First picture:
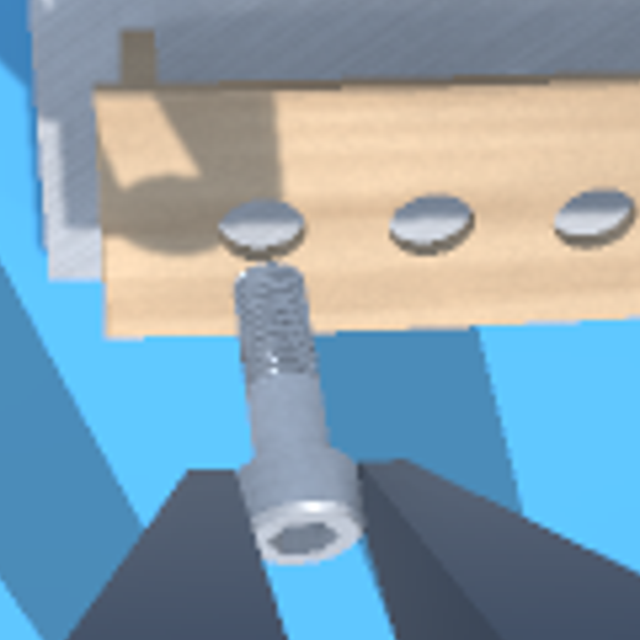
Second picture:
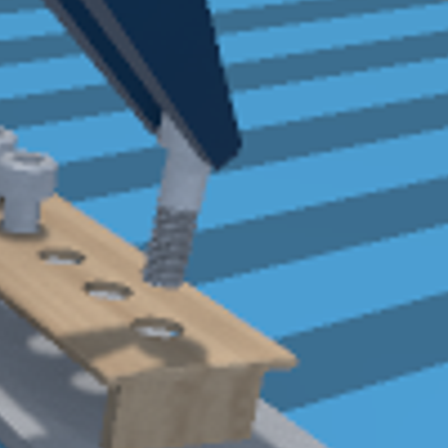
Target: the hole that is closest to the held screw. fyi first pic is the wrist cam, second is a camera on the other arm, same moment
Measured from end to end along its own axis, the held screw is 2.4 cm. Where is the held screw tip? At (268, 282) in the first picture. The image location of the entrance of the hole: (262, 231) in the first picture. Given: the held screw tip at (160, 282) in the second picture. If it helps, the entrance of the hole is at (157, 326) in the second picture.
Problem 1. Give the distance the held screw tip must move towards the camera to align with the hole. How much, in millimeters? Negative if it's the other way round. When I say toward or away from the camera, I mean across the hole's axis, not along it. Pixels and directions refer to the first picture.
-0.7

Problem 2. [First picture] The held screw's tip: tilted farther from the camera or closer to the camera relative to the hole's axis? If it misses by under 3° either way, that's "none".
closer

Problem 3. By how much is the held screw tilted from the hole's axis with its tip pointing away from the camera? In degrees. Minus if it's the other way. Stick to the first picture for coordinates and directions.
-6.3

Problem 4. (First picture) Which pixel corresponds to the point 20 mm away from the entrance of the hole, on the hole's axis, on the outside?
(279, 417)

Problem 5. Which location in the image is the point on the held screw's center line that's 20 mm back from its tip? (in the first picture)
(297, 496)

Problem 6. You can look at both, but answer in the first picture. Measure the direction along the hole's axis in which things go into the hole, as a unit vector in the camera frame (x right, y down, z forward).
[-0.03, -0.61, 0.79]

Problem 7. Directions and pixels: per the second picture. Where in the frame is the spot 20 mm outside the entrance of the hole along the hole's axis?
(181, 186)

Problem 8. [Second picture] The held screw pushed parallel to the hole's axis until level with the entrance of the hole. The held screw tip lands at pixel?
(153, 327)

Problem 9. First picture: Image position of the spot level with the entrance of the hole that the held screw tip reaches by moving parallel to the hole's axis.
(263, 225)
